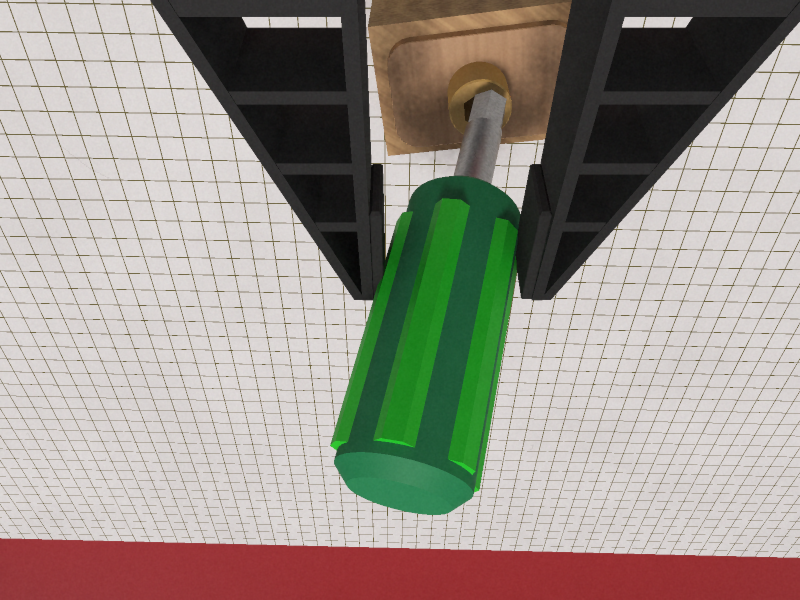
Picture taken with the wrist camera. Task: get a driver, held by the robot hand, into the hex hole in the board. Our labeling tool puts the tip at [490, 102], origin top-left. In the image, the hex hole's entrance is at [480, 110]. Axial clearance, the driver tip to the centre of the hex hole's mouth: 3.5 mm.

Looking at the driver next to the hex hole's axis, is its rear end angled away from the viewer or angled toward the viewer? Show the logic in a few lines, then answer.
Tip at [490, 102]
50 mm back along its center line: [451, 271]
If it were straight, that would be at [512, 220]
The difference has a component of 49.7 px away from the viewer
At about 4.15 px/mm, that's 49.7 / 4.15 = 12.0 mm
Its rear end leans asin(12.0 / 50) = 14° that way, so its tip points toward the viewer
Final answer: away
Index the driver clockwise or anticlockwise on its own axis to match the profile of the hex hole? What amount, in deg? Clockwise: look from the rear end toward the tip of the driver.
7° anticlockwise
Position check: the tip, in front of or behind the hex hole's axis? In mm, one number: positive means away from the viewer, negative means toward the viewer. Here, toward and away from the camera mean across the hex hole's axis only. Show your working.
Tip at [490, 102], hex hole at [480, 110]
Gap along the axis ≈ 3.5 mm
Pushed straight in, it lands at [489, 96]
Its miss has a component of 12.0 px toward the viewer
Scale that way ≈ 3.8 px/mm
Offset = 12.0 / 3.8 = 3.2 mm
Final answer: -3.2
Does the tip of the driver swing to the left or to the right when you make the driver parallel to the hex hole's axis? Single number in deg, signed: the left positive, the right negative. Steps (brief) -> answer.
Tip at [490, 102]
50 mm back along its center line: [451, 271]
If it were straight, that would be at [512, 220]
The difference has a component of 71.7 px to the left
At about 5.23 px/mm, that's 71.7 / 5.23 = 13.7 mm
Its rear end leans asin(13.7 / 50) = 16° that way, so its tip points to the right
Final answer: 16
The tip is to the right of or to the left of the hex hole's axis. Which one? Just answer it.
right
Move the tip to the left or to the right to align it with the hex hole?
left
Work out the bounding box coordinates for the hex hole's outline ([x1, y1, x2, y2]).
[464, 93, 496, 126]
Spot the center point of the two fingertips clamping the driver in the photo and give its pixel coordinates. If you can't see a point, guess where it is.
[450, 274]
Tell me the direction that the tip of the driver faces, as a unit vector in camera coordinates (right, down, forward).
[0.23, -0.84, 0.50]
